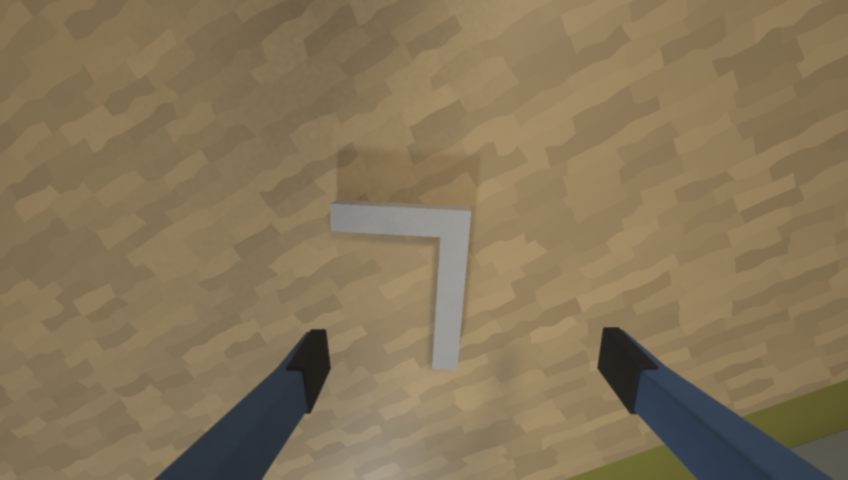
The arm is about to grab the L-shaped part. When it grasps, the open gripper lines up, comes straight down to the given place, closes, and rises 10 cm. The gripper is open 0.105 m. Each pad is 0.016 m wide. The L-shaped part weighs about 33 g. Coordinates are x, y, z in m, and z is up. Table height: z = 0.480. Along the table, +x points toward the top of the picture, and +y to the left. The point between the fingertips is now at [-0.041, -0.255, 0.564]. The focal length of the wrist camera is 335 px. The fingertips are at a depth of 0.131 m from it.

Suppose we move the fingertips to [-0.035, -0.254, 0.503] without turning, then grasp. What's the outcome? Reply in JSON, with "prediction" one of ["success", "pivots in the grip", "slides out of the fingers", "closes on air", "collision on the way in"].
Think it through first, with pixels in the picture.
Open fingertips: [359, 275] and [547, 273]
Their height above the table: 0.023 m
Way in: clear.
Between the pads: nothing. They close 0.009 m short of it.
Answer: {"prediction": "closes on air"}
